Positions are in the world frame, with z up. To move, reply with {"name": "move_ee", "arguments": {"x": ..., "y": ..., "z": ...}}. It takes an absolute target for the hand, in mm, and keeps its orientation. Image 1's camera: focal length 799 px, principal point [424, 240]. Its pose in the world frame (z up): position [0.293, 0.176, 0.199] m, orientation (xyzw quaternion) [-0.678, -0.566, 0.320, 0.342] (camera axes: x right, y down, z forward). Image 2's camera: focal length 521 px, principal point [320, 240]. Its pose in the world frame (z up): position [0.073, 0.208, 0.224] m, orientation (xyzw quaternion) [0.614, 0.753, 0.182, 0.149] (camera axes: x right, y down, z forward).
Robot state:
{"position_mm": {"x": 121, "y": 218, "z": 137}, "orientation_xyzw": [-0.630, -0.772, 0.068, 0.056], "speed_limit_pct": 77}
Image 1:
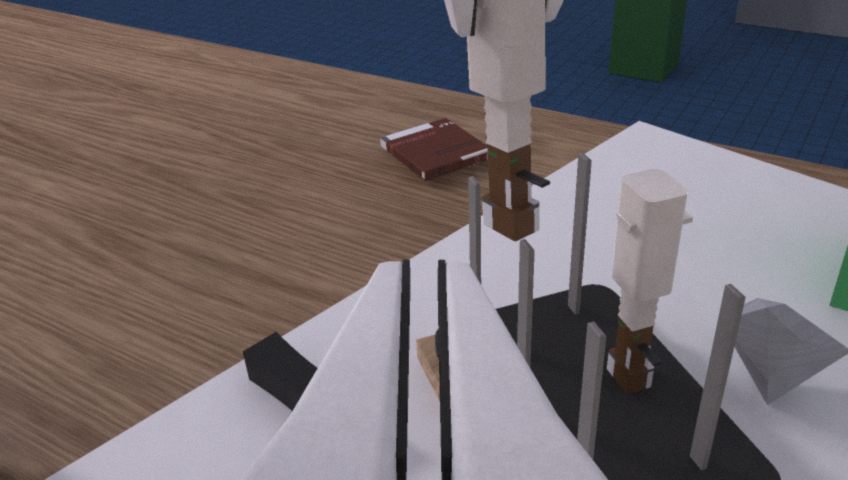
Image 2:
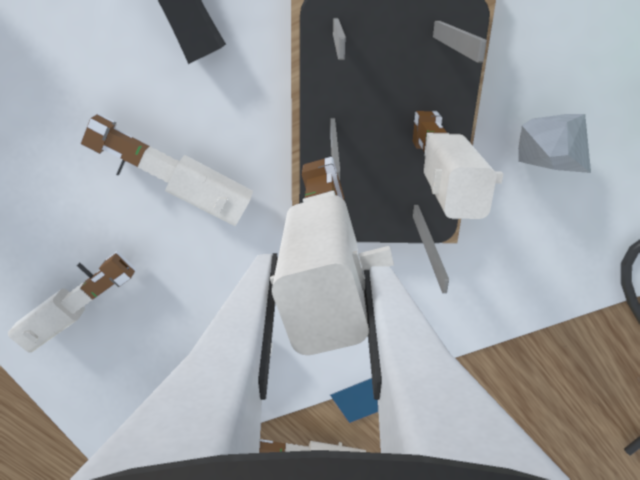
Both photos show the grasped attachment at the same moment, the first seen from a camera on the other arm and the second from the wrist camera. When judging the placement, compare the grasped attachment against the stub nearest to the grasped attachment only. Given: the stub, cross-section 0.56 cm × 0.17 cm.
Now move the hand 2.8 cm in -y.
{"name": "move_ee", "arguments": {"x": 121, "y": 190, "z": 137}}

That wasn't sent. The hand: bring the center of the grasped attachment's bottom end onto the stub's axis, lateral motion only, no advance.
{"name": "move_ee", "arguments": {"x": 122, "y": 222, "z": 137}}
